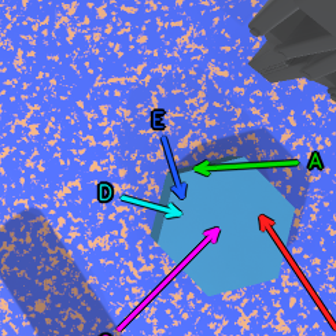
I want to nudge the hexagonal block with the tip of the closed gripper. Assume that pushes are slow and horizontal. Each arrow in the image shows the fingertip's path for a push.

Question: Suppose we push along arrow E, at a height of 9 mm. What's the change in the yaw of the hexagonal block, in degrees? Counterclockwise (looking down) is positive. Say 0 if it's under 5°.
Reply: 20

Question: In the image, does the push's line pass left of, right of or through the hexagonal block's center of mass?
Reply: Left of it

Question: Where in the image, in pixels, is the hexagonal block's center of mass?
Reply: (219, 222)

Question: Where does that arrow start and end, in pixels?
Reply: From (163, 138) to (182, 196)
